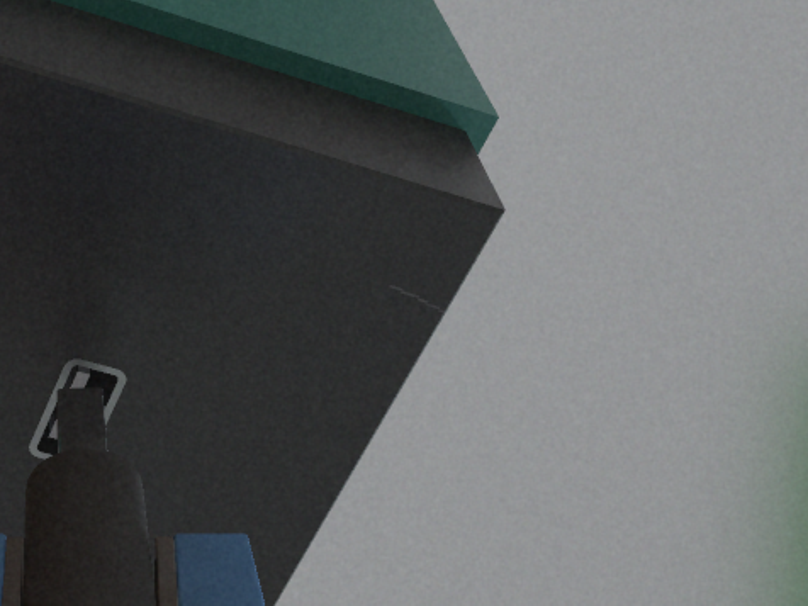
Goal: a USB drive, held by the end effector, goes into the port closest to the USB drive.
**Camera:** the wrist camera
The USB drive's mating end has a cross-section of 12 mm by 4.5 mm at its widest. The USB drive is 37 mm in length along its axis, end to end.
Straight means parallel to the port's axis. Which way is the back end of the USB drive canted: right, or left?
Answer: It's canted right.
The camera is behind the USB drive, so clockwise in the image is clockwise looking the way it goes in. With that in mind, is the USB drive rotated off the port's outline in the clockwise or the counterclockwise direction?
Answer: It's rotated off in the counterclockwise direction.
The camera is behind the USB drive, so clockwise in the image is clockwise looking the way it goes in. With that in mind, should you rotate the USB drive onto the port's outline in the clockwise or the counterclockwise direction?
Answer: Rotate it in the clockwise direction.
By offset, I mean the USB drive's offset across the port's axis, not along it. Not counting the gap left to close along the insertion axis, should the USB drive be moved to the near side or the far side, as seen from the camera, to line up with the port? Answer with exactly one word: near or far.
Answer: far
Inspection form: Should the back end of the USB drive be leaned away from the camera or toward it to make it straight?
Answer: The back end should be leaned 6.6° away from the camera.
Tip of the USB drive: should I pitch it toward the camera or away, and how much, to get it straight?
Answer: Toward, 6.6°
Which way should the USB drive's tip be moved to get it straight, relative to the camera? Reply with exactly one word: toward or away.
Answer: toward
